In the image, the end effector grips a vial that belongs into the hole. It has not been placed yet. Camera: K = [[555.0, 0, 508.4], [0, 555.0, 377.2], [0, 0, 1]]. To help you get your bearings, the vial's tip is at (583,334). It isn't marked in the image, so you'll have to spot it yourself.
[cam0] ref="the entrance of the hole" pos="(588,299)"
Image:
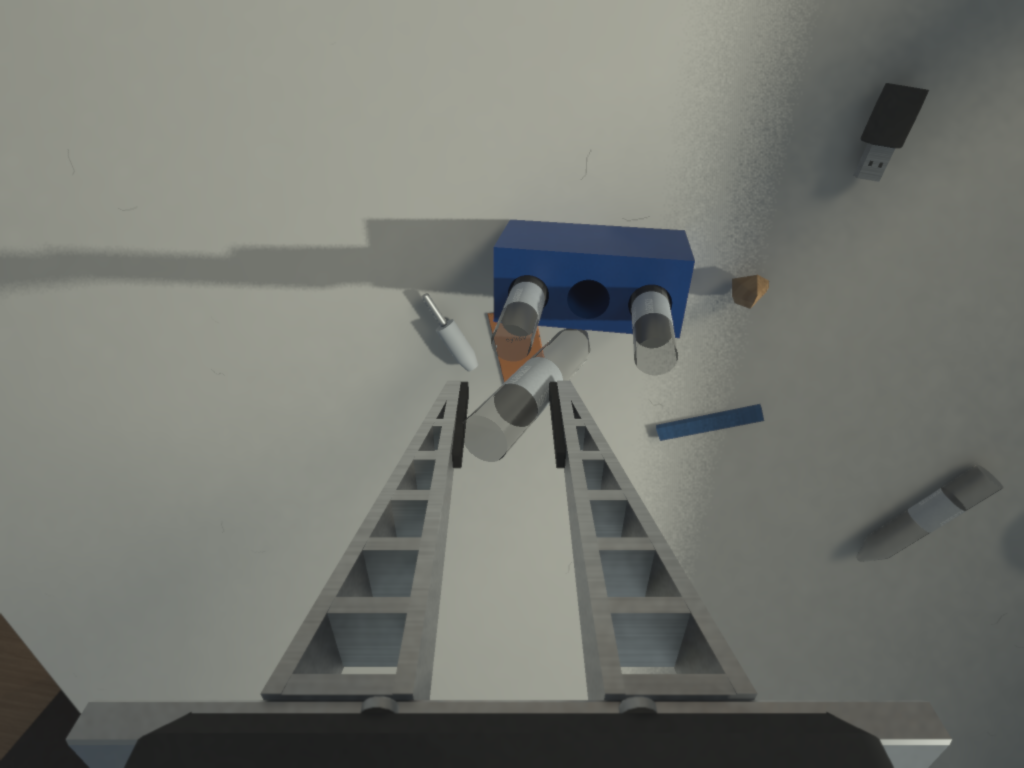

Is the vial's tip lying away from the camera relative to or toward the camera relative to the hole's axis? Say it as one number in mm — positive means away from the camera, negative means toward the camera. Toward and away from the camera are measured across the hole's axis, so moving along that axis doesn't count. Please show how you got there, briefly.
Leading end at (583,334), hole at (588,299)
Gap along the axis ≈ 20.2 mm
Pushed straight in, it lands at (586,311)
Its miss has a component of 11.8 px away from the camera
Scale that way ≈ 2.34 px/mm
Offset = 11.8 / 2.34 = 5.0 mm
Answer: 5.0

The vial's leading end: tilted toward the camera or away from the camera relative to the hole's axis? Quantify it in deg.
3° away

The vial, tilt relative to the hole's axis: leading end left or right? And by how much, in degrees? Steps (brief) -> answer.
Leading end at (583,334)
50 mm back along its center line: (525,395)
If it were straight, that would be at (574,411)
The difference has a component of 50.5 px left
At about 3.41 px/mm, that's 50.5 / 3.41 = 14.8 mm
Its back end leans asin(14.8 / 50) = 17° that way, so its leading end points right
Answer: 17° right

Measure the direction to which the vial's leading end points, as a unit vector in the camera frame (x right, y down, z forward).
[0.45, -0.42, 0.79]

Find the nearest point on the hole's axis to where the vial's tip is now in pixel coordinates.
(585,321)
